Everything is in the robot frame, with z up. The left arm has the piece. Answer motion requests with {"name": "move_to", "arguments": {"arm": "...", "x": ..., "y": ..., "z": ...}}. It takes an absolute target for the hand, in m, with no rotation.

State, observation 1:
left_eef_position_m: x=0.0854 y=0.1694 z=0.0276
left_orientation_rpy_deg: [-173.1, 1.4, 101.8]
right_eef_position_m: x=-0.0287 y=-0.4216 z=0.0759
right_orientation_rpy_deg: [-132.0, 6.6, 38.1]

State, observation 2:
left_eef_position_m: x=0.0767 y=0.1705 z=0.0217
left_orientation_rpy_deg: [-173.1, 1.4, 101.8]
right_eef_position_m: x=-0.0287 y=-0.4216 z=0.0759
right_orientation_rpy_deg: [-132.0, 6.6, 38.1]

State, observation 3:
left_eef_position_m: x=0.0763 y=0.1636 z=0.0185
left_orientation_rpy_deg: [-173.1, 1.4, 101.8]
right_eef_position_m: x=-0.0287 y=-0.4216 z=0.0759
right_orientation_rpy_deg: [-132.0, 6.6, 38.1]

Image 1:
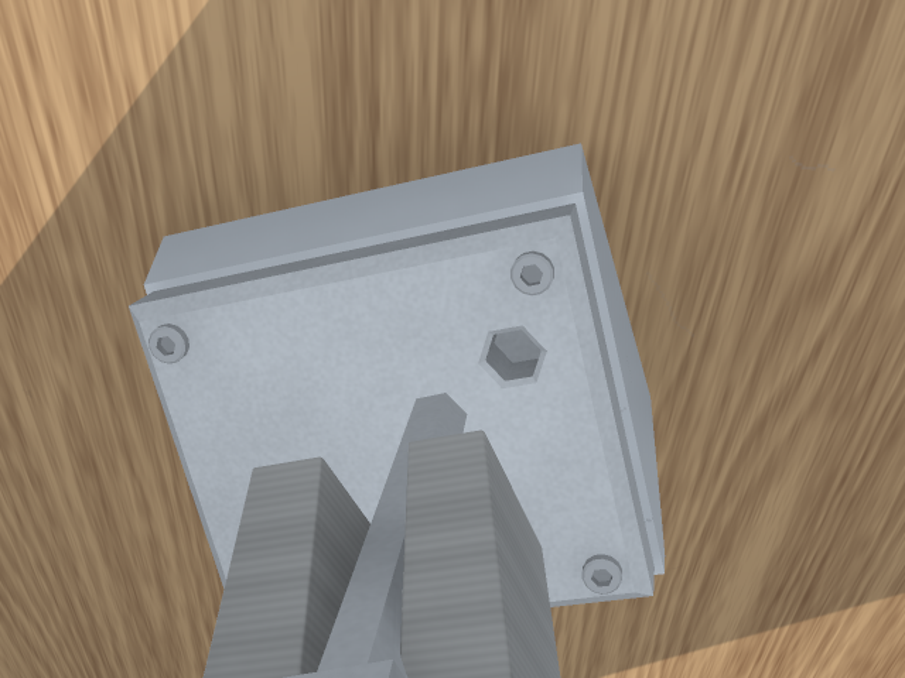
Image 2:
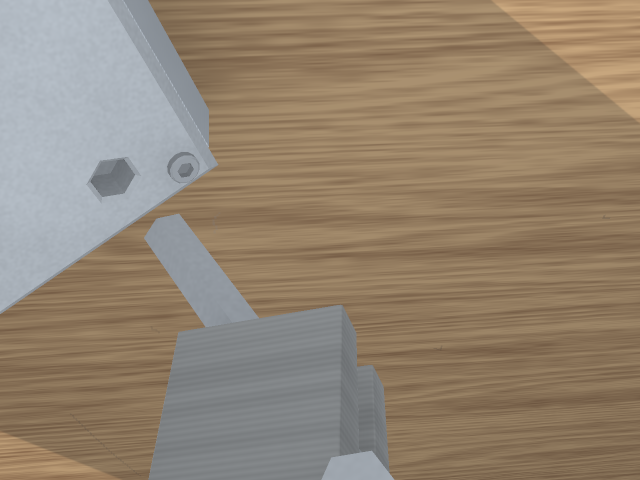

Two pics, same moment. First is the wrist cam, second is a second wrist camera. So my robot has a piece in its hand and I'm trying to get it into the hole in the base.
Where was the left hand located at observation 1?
x=0.0854 y=0.1694 z=0.0276
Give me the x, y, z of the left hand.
x=0.0763 y=0.1636 z=0.0185
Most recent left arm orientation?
[-173.1, 1.4, 101.8]
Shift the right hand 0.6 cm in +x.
{"name": "move_to", "arguments": {"arm": "right", "x": -0.0227, "y": -0.4216, "z": 0.0759}}
